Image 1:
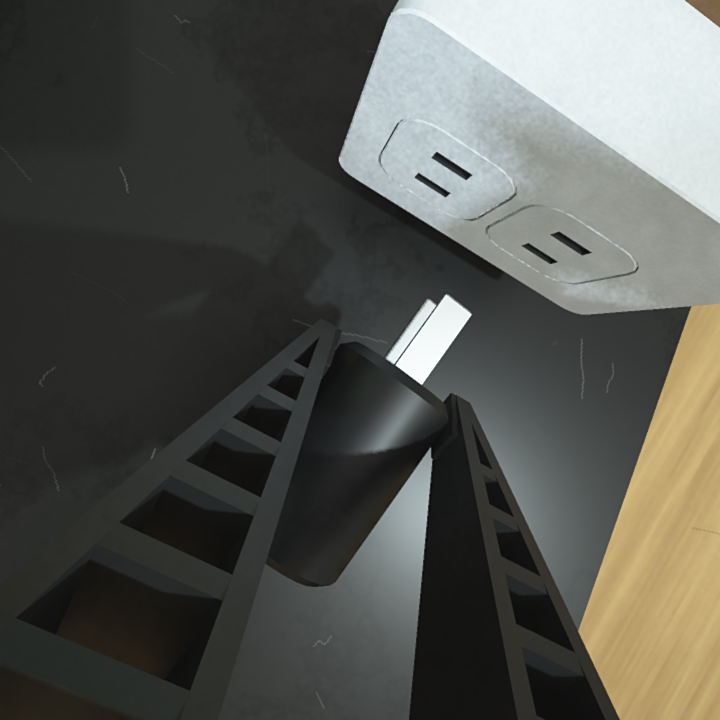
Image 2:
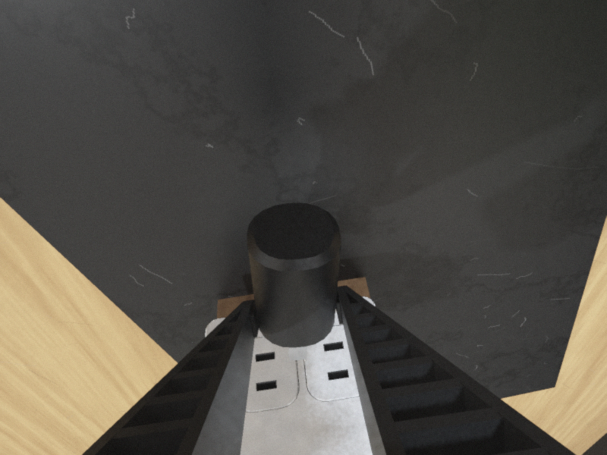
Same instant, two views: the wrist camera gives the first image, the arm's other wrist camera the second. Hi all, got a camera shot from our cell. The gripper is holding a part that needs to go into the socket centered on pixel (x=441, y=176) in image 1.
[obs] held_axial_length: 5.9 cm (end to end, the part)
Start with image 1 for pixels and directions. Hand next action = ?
Tilt the part's tail end 7.0° right, pivoting on its tip. Move the part 13.9 mm left. Then guide it straight in.
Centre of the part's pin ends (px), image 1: (448, 305)
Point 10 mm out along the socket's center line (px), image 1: (418, 218)
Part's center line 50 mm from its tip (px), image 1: (302, 507)
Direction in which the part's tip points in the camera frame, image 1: [0.58, -0.81, 0.05]
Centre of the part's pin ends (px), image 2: (296, 343)
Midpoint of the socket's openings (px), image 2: (335, 360)
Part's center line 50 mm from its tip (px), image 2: (294, 251)
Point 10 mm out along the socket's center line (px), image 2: (334, 348)
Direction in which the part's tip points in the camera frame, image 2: [0.00, 0.71, 0.70]
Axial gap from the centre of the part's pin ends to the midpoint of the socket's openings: 22.9 mm
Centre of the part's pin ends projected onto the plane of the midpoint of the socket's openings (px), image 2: (303, 371)
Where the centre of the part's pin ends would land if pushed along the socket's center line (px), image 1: (501, 207)
